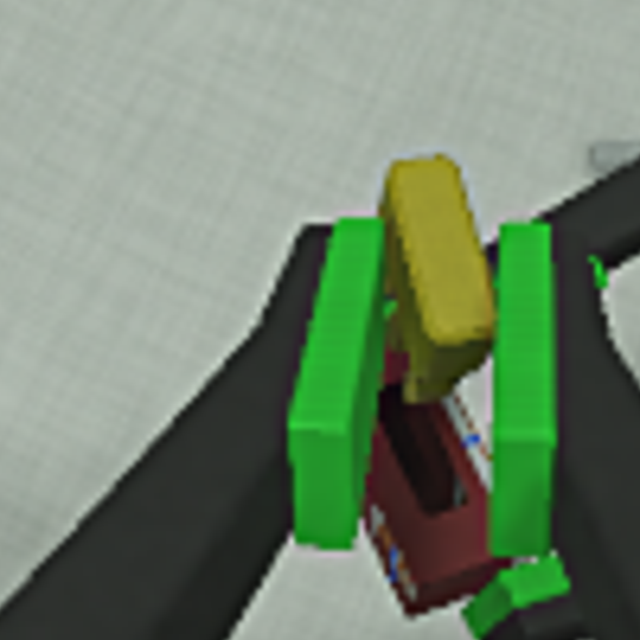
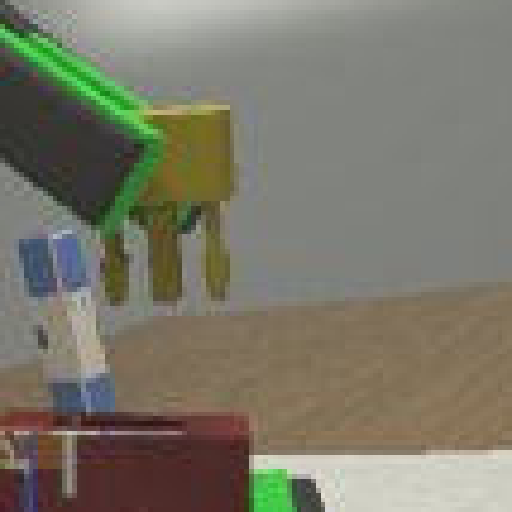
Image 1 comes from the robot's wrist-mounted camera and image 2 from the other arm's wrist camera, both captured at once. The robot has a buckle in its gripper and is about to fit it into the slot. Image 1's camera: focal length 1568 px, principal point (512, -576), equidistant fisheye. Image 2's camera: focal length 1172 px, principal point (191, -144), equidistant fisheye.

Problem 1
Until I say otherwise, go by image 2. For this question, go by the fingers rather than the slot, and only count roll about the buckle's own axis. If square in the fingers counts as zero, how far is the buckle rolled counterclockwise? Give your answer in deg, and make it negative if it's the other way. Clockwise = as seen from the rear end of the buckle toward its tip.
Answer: 16
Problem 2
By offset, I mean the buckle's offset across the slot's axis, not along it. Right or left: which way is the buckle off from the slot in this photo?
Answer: It's off to the right.
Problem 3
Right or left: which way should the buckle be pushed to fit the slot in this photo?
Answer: It should be pushed to the left.
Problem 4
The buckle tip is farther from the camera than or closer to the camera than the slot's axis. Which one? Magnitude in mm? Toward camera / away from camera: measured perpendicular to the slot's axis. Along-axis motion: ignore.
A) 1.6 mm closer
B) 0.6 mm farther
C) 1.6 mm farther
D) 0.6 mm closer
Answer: A
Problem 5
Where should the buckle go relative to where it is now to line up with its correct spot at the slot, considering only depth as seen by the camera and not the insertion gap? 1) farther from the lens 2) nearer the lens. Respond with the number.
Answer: 1
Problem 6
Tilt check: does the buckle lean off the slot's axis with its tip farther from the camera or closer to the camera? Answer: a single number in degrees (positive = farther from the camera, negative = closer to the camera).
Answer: 2
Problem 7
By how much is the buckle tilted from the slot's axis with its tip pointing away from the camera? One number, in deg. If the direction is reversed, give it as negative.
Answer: 2
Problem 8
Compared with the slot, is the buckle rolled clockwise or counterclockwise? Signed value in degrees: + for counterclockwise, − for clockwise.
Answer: -9
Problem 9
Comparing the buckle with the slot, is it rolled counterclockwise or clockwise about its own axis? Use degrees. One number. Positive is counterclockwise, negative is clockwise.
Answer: -9
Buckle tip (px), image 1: (412, 338)
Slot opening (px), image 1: (417, 447)
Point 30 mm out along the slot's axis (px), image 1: (431, 365)
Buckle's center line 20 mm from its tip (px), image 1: (431, 281)
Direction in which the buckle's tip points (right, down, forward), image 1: [-0.17, 0.81, 0.56]
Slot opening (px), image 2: (118, 423)
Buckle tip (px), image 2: (168, 301)
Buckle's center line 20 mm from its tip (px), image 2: (159, 181)
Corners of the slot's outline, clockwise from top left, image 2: (55, 416), (185, 420), (185, 429), (49, 425)
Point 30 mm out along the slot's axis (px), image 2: (119, 247)
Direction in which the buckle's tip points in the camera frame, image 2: [0.07, 0.97, -0.22]
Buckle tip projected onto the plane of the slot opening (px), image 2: (167, 426)
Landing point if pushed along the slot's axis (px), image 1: (403, 397)
